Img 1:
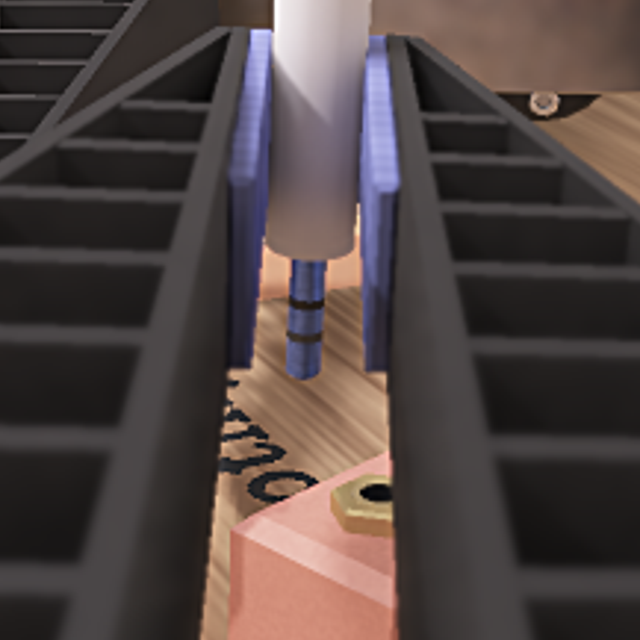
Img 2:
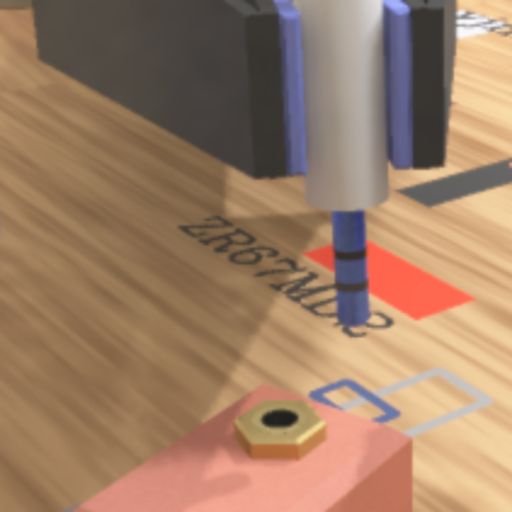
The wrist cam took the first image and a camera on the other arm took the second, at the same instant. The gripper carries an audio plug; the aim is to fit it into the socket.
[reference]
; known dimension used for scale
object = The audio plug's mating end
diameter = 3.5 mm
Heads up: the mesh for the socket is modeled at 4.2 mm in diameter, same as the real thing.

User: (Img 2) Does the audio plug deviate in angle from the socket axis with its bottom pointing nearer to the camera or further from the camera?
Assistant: Nearer

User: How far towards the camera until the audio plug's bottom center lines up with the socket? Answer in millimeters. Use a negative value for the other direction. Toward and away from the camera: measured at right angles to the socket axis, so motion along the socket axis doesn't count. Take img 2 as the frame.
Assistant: -0.9
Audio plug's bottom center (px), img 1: [302, 374]
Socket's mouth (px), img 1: [380, 493]
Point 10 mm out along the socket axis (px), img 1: [384, 403]
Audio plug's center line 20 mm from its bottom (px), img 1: [313, 184]
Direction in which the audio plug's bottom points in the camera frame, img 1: [-0.10, 0.92, 0.39]
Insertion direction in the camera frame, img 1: [-0.07, 0.94, 0.34]
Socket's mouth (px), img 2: [279, 419]
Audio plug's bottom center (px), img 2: [353, 322]
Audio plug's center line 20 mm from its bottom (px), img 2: [344, 140]
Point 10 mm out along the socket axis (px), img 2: [276, 338]
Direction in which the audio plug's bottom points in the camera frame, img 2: [0.02, 0.91, 0.41]
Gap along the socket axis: 12.1 mm
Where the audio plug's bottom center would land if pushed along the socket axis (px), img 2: [355, 420]
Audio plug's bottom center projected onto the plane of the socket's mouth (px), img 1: [299, 484]

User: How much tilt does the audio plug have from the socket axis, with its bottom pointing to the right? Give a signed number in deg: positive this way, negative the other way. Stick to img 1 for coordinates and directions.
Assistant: -1

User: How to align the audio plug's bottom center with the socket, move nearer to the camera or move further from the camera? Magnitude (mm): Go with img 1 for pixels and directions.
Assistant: 1.6 mm nearer

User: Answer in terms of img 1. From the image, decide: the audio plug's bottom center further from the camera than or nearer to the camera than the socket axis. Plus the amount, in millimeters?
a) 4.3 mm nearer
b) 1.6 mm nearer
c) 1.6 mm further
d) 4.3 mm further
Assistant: c
